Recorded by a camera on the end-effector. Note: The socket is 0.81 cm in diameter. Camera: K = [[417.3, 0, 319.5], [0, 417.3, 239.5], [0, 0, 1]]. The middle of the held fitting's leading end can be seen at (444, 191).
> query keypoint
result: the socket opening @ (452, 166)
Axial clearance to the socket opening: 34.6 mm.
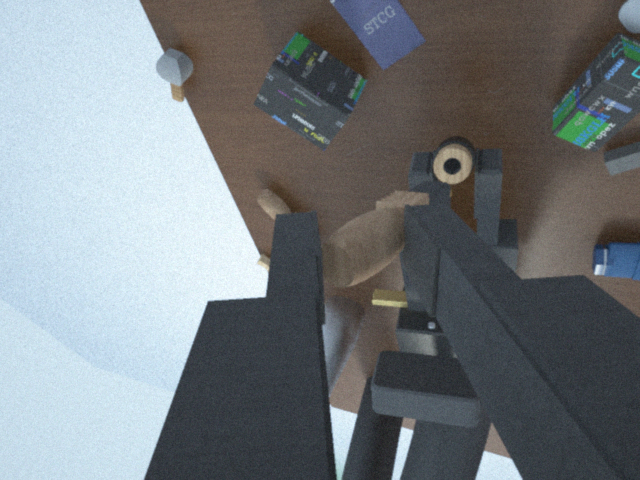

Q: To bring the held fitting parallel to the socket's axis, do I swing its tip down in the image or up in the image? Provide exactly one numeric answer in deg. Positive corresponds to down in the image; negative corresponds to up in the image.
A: +2
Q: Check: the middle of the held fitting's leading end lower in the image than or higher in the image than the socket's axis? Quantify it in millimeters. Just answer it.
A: 2 mm lower
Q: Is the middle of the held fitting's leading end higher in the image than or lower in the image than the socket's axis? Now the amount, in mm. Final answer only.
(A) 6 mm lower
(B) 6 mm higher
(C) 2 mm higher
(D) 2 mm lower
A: D
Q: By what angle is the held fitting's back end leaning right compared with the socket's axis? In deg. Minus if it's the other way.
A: -18
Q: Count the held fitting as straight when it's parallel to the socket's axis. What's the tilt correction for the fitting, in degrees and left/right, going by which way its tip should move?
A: 18° left
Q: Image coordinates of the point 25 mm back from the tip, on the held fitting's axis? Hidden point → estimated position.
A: (417, 209)
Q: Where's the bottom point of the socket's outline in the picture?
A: (451, 174)
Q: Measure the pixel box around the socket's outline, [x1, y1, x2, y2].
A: [443, 158, 460, 174]
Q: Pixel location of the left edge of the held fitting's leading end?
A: (436, 189)
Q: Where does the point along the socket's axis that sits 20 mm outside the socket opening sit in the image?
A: (448, 177)
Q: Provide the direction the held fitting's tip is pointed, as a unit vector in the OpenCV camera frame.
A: [0.62, -0.36, 0.70]
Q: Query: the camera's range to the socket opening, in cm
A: 21.8 cm
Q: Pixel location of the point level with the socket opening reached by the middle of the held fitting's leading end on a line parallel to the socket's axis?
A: (450, 170)
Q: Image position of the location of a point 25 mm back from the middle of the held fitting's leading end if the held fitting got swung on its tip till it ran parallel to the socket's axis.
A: (438, 211)
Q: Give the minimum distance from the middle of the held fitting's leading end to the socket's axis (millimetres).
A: 2
